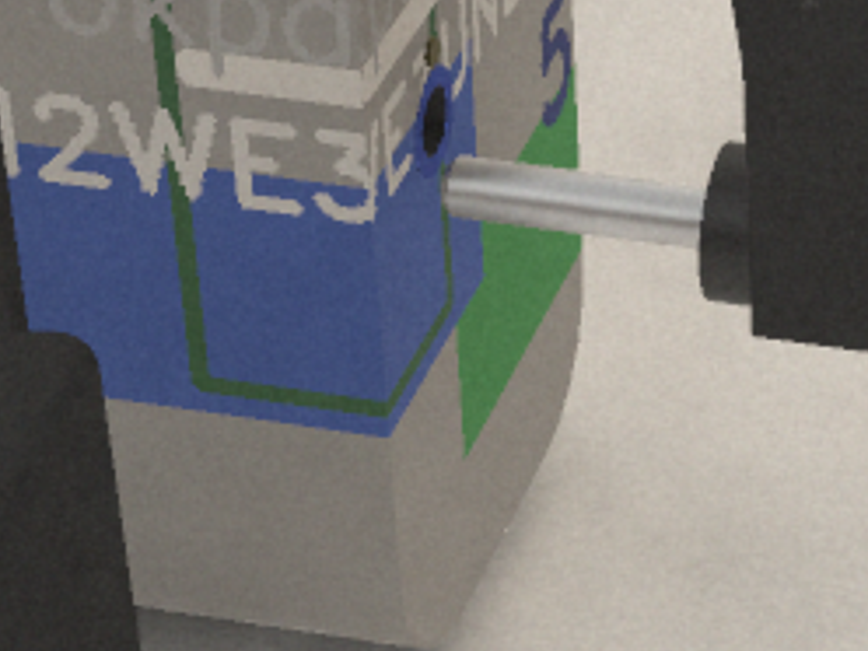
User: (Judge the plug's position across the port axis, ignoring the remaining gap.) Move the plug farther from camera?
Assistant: Yes

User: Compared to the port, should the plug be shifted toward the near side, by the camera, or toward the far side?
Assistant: Toward the far side, 2 mm.

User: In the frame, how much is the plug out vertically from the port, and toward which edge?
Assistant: 4 mm, toward the bottom edge
